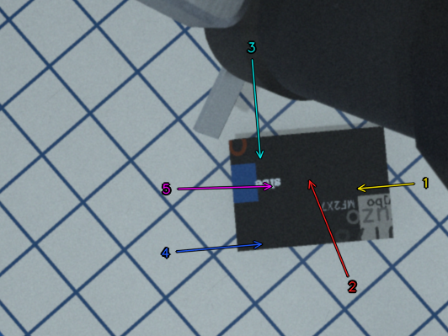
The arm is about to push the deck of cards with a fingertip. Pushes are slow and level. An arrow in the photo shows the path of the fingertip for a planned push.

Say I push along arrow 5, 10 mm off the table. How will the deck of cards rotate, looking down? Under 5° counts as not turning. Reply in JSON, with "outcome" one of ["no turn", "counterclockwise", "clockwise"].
{"outcome": "no turn"}
